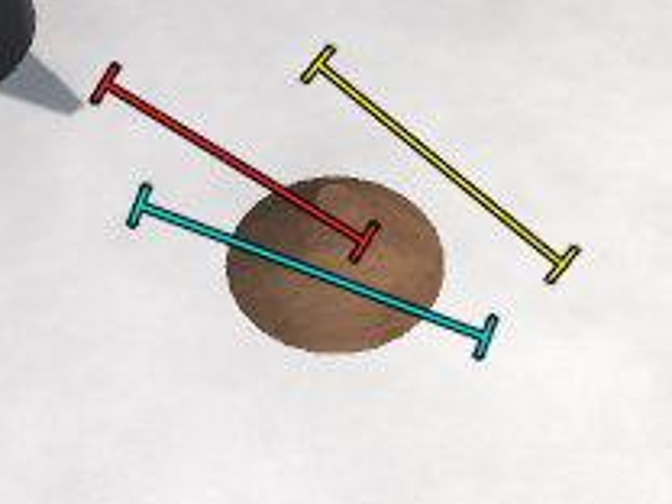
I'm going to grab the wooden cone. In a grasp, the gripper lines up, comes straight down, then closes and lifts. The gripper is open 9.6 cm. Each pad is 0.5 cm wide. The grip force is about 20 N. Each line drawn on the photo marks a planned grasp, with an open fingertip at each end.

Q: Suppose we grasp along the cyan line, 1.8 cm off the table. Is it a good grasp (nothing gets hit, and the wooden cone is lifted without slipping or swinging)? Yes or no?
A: No
